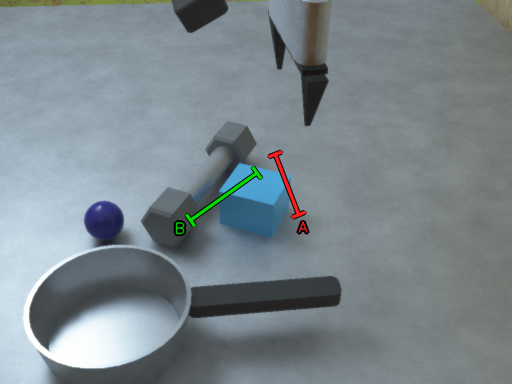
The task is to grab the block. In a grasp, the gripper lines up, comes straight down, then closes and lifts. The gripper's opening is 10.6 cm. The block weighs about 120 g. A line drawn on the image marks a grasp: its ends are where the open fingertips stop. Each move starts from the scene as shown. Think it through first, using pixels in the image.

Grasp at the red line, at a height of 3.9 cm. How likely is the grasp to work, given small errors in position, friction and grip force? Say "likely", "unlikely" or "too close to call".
Open fingertips: (275, 154) and (298, 214)
Way in: clear.
The fingers overlap it by 0.4 cm from their tips.
They meet a corner or a slope.
That's too steep for friction to hold.
Answer: unlikely

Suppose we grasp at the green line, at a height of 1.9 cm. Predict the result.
Open fingertips: (190, 220) and (256, 172)
Way in: a finger hits the dumbbell at (185, 204).
Answer: A finger hits the dumbbell on the way in.
